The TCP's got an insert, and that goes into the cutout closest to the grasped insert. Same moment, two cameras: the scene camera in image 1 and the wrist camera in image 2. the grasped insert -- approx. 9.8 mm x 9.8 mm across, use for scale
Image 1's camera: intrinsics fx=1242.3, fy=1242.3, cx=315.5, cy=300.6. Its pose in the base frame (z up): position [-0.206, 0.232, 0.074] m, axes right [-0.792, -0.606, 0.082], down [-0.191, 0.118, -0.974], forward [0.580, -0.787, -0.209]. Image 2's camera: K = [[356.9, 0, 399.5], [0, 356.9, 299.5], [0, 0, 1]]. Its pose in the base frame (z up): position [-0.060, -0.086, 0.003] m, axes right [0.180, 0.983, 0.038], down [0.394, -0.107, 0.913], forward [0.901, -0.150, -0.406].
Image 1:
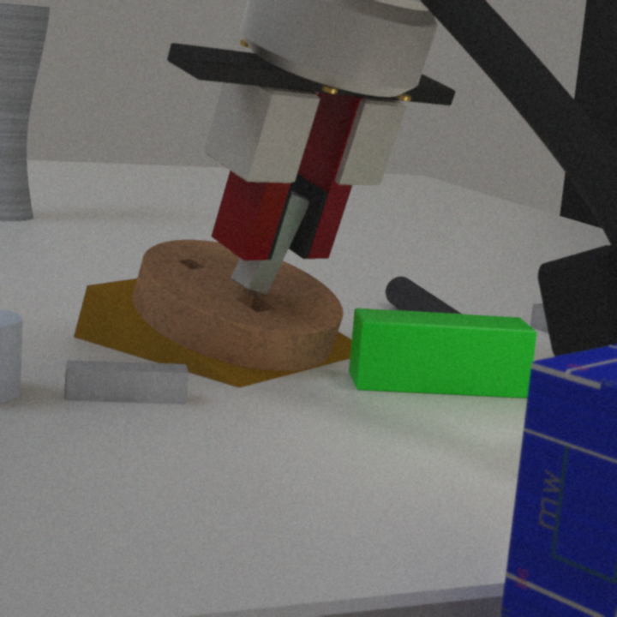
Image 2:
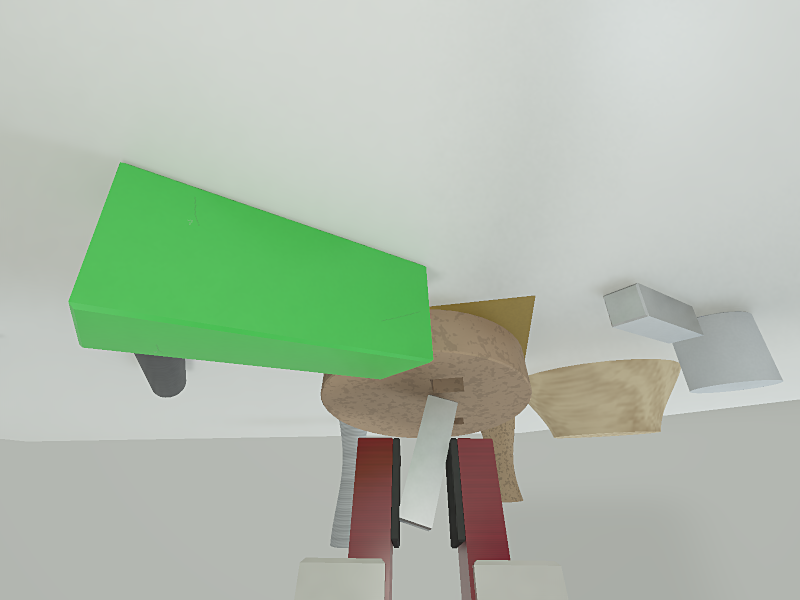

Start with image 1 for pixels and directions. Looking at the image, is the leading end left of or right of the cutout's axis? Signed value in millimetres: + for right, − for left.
-4.2
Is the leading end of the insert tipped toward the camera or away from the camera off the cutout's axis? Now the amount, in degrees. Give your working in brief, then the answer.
If it were straight, the insert would be seen about 69° from end-on
It's seen about 83° from end-on
Its rear end leans 83 - 69 = 14° away from the camera, so its leading end points toward the camera
Final answer: 14° toward
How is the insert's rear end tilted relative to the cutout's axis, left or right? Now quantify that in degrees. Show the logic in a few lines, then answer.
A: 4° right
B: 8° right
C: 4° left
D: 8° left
Leading end at [248, 287]
30 mm back along its center line: [284, 209]
If it were straight, that would be at [271, 208]
The difference has a component of 12.5 px right
At about 2.93 px/mm, that's 12.5 / 2.93 = 4.3 mm
Its rear end leans asin(4.3 / 30) = 8° that way, so its leading end points left
Final answer: B
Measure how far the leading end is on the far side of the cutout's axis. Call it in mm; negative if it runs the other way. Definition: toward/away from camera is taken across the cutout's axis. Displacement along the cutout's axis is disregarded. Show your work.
Image 1: leading end at [248, 287], cutout at [255, 303]
Image 2: leading end at [442, 402], cutout at [447, 385]
Let g be the gap along the axis, d the offset away from image 1's camera, and s the offset to the right in image 1
s ≈ -4.2 mm
In image 1 it looks 4.7 mm out along the axis: 0.93 g + 0.37 d = 4.7
In image 2 it looks -2.2 mm across the axis (right is positive): -0.78 d - 0.62 s = -2.2
Solving: g = 2.6 mm, d = 6.2 mm
Final answer: 6.2
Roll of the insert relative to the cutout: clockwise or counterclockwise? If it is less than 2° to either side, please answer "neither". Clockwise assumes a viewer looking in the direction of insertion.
Clockwise
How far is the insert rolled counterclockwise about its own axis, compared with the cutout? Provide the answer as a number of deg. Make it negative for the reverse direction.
-10
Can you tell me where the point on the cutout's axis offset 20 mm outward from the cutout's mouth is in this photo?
[271, 251]
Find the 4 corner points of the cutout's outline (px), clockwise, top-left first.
[235, 299], [254, 295], [276, 308], [256, 312]
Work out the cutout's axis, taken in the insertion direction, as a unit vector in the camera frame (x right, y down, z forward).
[-0.29, 0.89, 0.36]
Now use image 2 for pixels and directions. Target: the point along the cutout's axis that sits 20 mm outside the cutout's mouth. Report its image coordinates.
[452, 449]
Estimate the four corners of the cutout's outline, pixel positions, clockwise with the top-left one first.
[429, 379], [462, 377], [464, 391], [433, 393]
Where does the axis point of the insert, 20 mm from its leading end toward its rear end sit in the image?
[427, 464]
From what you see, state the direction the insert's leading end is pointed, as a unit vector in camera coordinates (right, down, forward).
[0.28, -0.79, 0.54]
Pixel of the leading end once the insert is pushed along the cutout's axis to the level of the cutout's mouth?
[441, 395]
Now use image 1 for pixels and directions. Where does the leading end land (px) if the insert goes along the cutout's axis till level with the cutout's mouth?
[246, 294]
